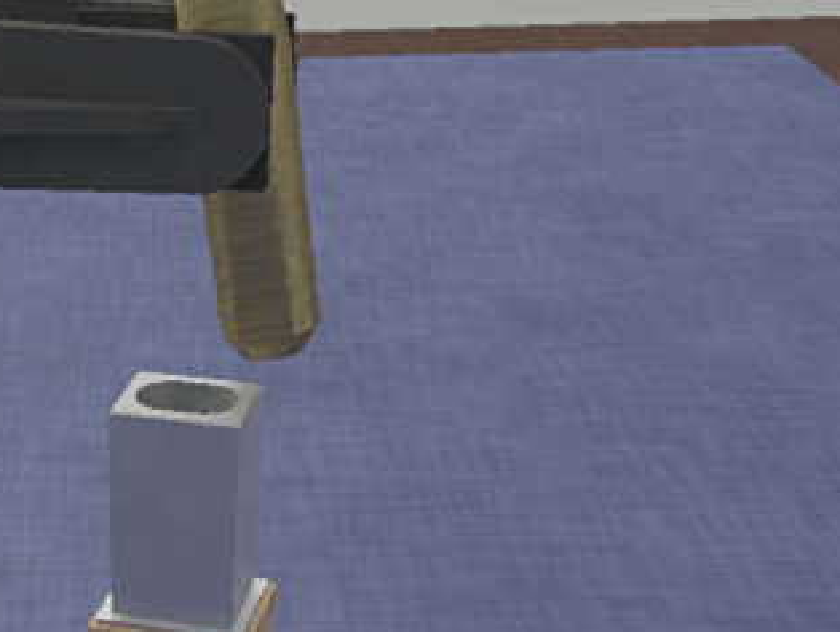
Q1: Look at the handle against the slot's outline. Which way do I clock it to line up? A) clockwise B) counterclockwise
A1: A
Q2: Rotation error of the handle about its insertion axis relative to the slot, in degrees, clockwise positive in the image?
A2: -6.6
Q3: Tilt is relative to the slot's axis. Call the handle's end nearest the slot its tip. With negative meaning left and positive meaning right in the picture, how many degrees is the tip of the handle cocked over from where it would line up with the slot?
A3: 10.2°
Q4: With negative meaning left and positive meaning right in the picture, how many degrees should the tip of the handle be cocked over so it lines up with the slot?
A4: -10.2°
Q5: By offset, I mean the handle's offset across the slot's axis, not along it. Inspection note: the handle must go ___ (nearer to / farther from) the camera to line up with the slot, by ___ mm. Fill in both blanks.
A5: Nearer to, 9 mm
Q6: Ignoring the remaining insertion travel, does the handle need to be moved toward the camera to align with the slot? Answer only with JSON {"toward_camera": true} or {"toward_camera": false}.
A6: {"toward_camera": true}
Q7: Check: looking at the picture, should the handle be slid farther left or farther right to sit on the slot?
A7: Farther left
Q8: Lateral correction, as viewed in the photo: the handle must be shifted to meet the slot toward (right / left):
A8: Left
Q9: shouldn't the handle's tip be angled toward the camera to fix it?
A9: no
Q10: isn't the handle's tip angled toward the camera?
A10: yes
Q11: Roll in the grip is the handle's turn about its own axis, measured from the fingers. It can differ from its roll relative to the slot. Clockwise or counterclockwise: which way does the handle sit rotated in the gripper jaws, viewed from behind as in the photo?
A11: Counterclockwise
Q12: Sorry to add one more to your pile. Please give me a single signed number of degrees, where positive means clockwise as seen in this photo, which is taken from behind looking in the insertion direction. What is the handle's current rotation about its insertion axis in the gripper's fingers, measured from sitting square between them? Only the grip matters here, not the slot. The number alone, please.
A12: -6.8
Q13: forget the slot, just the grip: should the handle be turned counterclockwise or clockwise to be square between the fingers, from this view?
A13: clockwise
